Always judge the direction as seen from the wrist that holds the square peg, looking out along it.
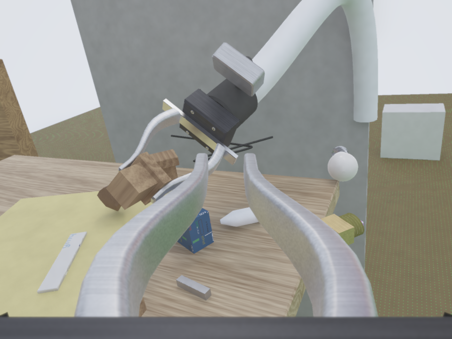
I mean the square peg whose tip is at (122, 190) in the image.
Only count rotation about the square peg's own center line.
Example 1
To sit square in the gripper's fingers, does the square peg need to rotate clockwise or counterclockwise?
Clockwise
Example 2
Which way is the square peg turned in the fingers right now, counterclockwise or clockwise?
Counterclockwise
